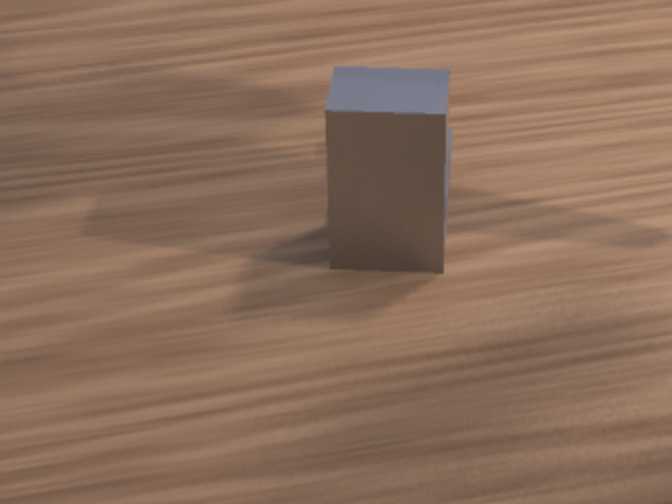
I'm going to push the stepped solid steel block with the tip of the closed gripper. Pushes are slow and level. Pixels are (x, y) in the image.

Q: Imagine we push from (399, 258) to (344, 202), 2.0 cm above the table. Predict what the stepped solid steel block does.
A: It slides, and turns clockwise by about 20° (seen from above).
